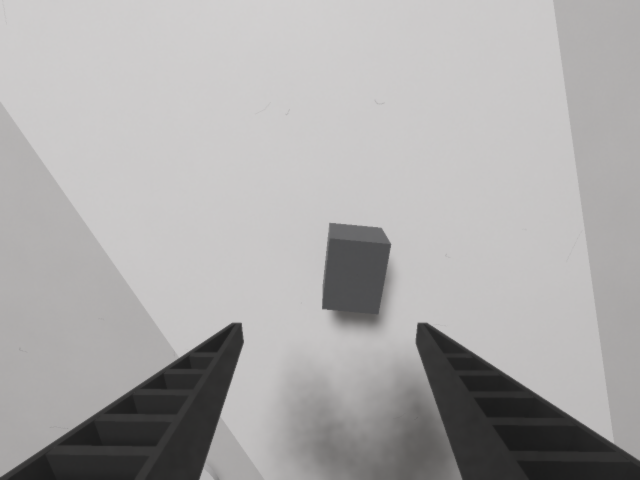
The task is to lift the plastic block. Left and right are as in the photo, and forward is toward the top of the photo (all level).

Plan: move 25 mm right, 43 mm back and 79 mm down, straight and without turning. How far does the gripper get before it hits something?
About 77 mm

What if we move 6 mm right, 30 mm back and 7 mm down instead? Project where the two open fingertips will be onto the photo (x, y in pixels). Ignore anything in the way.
[268, 382] and [419, 383]

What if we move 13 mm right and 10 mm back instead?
[278, 354] and [447, 355]

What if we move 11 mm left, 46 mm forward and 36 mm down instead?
[232, 190] and [378, 188]

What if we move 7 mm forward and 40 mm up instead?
[193, 413] and [470, 415]

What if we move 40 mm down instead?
[264, 282] and [393, 281]

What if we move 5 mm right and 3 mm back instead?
[257, 339] and [429, 339]
